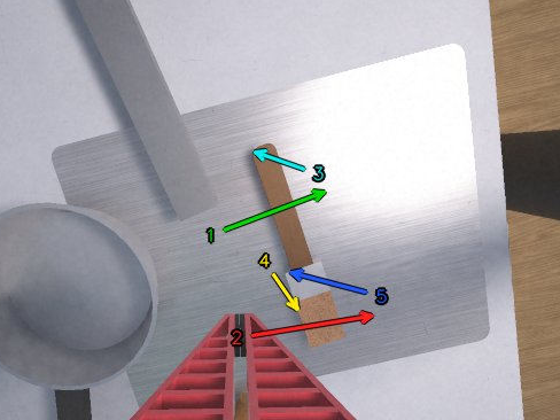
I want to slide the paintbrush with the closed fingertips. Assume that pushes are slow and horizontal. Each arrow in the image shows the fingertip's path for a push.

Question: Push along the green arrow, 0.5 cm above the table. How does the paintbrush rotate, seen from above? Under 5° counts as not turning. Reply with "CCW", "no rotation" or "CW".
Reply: CW
